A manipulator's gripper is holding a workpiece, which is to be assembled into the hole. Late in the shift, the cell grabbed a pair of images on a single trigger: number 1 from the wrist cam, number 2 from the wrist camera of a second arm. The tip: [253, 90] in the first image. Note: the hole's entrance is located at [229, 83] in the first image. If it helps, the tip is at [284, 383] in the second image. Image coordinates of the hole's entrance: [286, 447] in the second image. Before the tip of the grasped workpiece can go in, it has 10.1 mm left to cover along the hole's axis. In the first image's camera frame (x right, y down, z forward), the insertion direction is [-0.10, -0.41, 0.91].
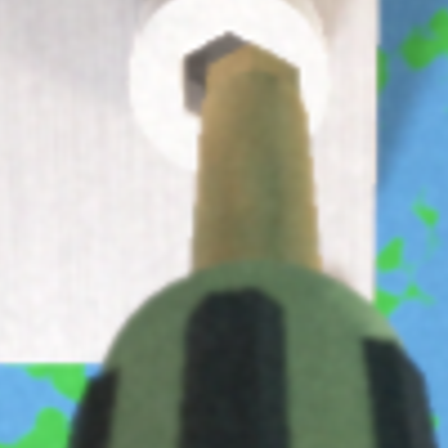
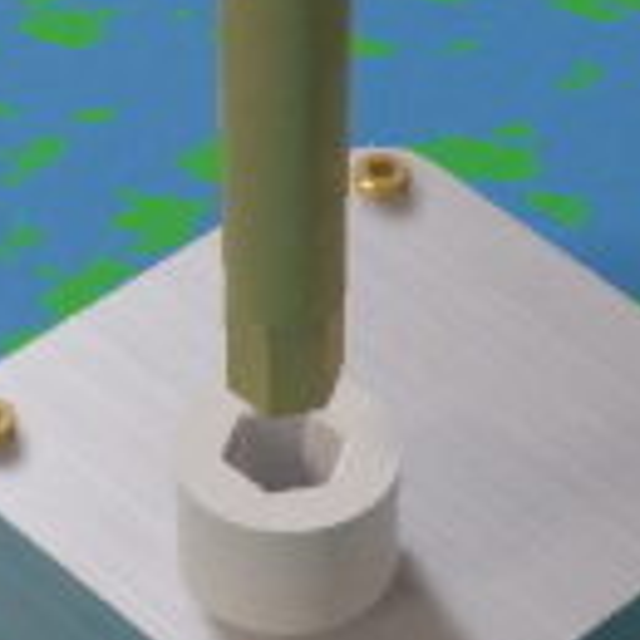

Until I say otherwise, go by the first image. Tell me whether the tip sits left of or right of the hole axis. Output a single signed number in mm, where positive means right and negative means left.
2.2
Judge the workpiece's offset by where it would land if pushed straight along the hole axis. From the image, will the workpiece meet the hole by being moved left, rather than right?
Yes
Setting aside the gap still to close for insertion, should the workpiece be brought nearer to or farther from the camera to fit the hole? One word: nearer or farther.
farther
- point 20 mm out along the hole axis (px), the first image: [227, 149]
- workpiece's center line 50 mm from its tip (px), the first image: [256, 298]
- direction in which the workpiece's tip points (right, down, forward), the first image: [-0.10, -0.41, 0.91]
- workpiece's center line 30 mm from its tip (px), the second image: [285, 73]
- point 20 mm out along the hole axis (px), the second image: [286, 258]
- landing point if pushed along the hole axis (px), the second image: [284, 476]
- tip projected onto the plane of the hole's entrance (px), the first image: [253, 60]
